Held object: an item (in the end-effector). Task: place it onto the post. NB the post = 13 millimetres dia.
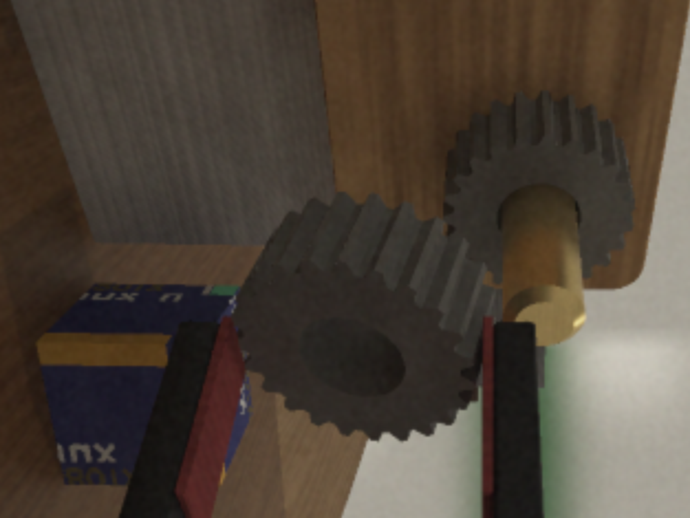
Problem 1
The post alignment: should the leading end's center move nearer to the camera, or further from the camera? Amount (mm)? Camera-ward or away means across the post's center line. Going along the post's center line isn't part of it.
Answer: 12.1 mm further

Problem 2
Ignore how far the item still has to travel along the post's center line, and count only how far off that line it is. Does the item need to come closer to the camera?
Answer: No.

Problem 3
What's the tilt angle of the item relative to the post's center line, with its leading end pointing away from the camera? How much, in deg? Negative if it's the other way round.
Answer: -1

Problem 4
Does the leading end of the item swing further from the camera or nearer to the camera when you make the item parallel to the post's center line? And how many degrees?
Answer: 1 deg further

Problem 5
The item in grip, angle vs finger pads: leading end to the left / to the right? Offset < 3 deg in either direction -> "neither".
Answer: Right

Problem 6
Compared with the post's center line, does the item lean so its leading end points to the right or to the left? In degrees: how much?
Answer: 12 deg right

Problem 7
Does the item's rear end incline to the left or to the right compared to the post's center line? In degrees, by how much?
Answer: 12 deg left
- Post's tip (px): (544, 324)
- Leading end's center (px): (381, 290)
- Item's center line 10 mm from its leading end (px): (360, 338)
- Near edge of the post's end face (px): (546, 302)
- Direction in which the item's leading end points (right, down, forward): [0.21, -0.72, 0.66]
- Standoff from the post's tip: 6.7 mm
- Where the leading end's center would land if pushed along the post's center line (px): (384, 259)
